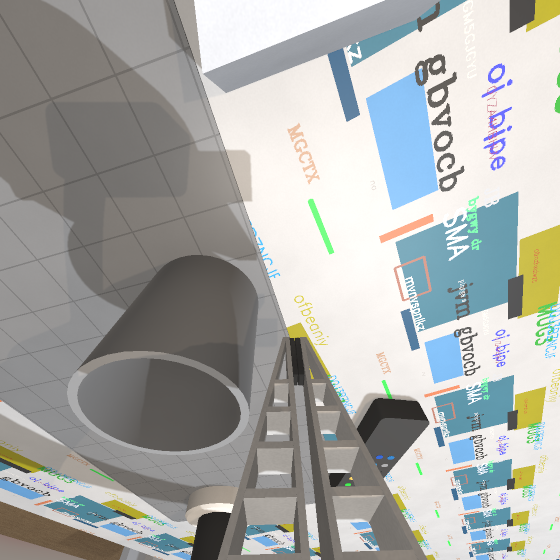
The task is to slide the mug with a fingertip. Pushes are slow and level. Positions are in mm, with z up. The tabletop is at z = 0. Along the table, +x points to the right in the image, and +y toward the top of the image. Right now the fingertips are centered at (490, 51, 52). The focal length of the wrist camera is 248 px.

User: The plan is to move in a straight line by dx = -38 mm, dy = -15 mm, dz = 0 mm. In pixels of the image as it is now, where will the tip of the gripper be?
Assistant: (215, 365)

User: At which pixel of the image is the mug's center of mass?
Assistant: (191, 344)

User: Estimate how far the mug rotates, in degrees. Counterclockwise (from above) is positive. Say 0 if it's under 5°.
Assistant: 0
